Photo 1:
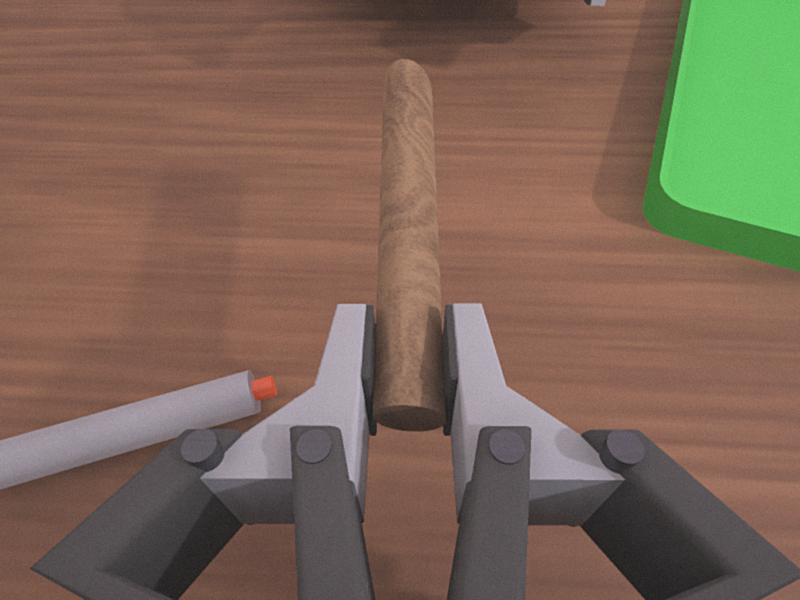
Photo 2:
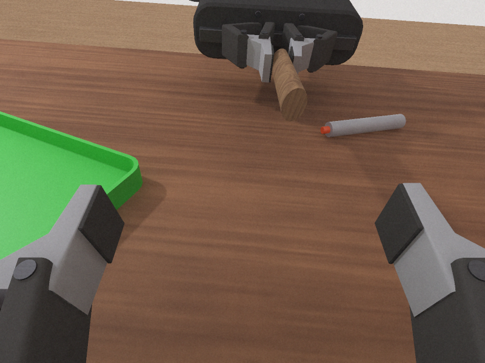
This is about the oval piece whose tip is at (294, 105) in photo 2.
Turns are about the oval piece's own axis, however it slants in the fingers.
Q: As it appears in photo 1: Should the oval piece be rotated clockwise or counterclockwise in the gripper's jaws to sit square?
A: Clockwise
